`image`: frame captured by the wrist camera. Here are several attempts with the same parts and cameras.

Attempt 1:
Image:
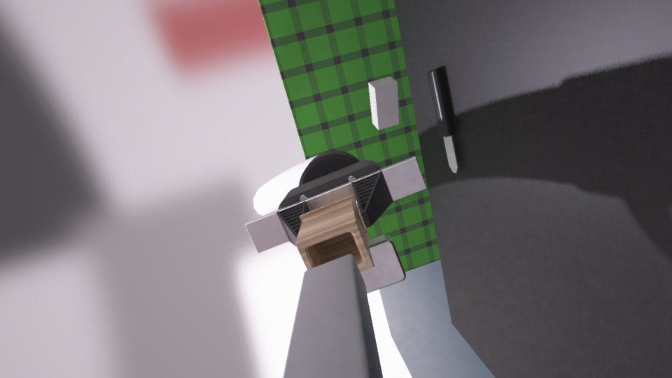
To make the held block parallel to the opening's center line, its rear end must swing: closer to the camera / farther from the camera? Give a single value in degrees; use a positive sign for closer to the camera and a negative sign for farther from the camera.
0

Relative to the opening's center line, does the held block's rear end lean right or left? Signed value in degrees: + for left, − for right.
0

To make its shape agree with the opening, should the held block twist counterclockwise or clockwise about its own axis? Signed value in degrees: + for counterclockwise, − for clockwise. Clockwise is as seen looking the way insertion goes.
0

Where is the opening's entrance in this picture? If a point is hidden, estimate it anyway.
(335, 256)

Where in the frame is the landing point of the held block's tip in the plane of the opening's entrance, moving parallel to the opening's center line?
(334, 255)

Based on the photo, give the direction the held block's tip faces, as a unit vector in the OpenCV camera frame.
[0.00, -0.19, 0.98]

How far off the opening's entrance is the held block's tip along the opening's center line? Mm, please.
21 mm

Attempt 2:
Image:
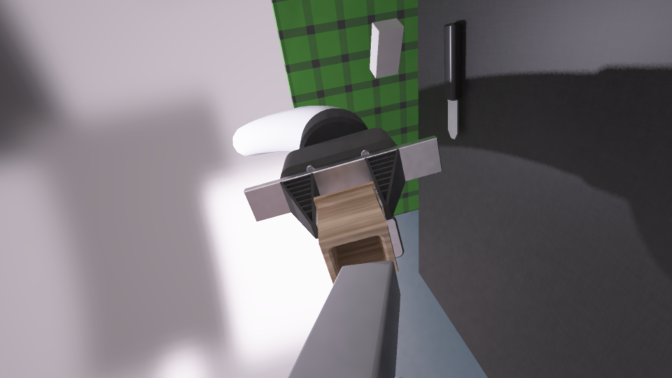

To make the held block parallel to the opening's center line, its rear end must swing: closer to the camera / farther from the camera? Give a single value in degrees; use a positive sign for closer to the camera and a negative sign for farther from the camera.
-16

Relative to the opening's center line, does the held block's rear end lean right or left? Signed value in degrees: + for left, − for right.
+13

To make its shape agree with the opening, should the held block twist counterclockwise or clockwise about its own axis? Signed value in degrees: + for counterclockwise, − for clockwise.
+1

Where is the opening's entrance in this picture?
(359, 258)

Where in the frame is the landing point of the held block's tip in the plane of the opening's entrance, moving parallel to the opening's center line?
(364, 257)

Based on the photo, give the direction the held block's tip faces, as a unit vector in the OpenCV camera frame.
[0.22, -0.19, 0.96]

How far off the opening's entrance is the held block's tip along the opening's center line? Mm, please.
14 mm

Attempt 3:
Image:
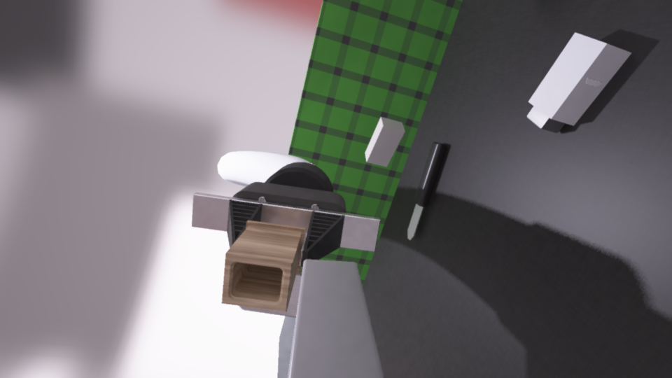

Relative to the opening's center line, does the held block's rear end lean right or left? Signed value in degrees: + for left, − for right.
-2

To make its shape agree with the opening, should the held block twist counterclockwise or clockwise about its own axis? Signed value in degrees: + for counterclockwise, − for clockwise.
-4

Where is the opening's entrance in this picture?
(256, 283)

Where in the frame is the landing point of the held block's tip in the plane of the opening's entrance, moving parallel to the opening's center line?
(329, 260)

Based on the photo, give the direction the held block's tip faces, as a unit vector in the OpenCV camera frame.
[-0.04, -0.20, 0.98]

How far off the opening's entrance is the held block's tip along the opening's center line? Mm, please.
16 mm

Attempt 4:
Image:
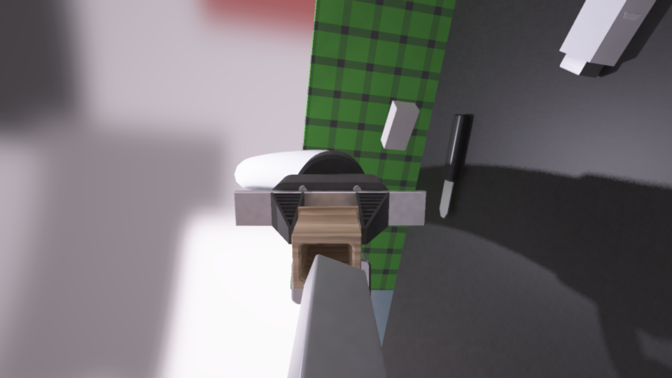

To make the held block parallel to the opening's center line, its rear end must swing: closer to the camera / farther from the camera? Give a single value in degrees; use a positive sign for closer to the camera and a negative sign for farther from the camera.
0

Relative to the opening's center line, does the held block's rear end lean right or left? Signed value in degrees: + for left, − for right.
0

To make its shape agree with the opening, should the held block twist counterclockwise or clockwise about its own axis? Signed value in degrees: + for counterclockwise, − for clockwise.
+21

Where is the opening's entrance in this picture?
(326, 263)

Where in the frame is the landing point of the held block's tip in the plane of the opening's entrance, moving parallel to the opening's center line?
(334, 263)

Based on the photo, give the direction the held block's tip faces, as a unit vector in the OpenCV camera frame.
[0.00, -0.19, 0.98]

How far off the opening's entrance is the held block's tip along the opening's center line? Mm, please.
13 mm

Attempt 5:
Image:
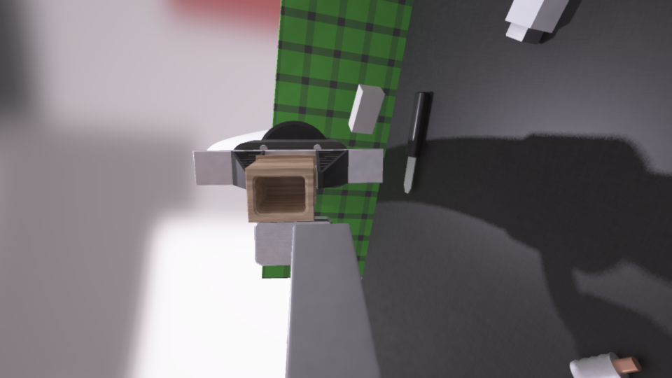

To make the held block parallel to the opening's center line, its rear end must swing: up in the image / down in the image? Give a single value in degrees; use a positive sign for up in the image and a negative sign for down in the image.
+18

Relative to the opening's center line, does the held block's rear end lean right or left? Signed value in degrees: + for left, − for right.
0

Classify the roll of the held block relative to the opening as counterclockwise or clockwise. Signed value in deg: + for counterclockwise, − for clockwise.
0

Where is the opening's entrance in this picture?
(280, 195)

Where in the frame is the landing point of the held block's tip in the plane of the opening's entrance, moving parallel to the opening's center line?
(319, 218)

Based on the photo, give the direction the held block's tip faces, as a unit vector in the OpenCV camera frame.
[-0.08, -0.48, 0.87]

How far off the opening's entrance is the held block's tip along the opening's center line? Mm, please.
Hard to tell when looking along the axis: about 14 to 28 mm. A look from the side would settle it.

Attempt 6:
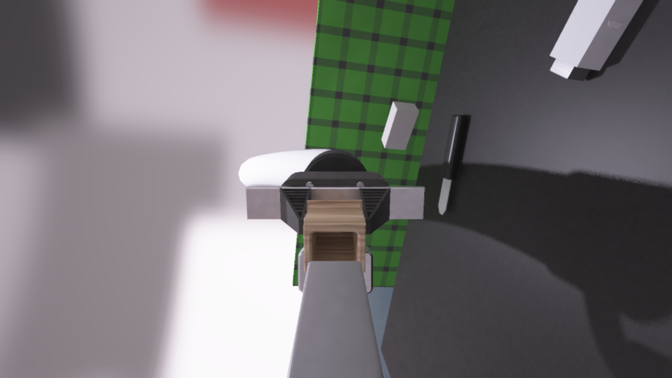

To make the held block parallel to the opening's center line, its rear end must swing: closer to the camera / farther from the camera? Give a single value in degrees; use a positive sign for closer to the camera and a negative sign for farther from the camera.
0

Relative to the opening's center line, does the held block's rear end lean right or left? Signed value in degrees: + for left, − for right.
0

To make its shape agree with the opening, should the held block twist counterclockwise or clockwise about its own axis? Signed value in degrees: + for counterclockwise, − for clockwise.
0

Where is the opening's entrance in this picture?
(334, 249)

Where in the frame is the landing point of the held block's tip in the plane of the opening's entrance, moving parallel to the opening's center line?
(334, 249)

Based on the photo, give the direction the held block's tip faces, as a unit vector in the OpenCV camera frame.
[0.00, -0.19, 0.98]

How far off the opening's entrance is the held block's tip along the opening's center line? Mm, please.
28 mm
